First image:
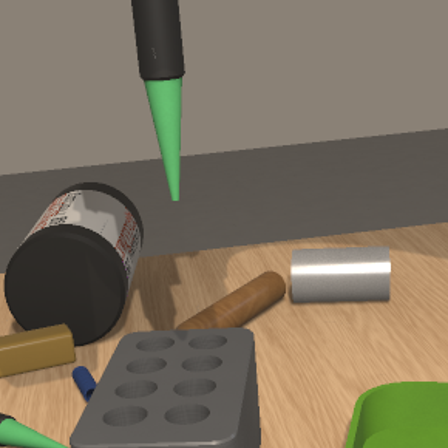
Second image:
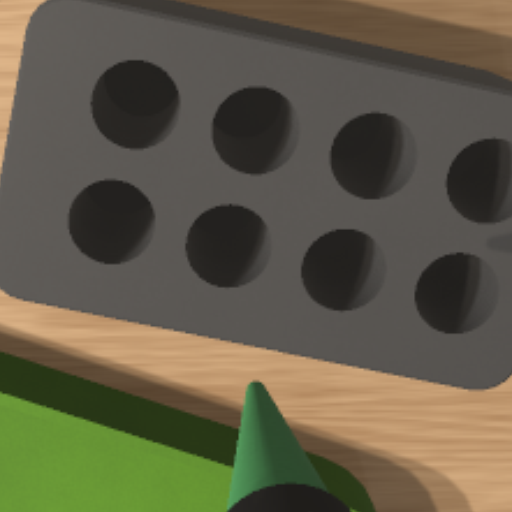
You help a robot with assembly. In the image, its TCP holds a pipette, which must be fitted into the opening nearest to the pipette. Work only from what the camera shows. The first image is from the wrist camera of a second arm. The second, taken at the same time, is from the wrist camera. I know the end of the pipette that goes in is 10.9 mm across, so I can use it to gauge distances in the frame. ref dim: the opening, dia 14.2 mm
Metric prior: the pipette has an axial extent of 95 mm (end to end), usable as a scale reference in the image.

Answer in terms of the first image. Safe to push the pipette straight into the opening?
Yes. It's lined up and straight, so push it straight in.
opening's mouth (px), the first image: (194, 387)
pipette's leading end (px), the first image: (175, 200)
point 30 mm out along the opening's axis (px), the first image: (185, 300)
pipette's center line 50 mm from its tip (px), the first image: (156, 20)
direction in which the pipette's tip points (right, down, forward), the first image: [0.08, 0.90, 0.42]
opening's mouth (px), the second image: (228, 246)
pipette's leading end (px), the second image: (255, 390)
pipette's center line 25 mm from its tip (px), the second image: (276, 494)
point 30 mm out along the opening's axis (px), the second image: (238, 303)
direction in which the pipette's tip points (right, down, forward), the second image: [-0.03, -0.27, 0.96]
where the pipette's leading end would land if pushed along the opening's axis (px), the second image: (231, 246)
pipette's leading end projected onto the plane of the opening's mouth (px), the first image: (194, 386)
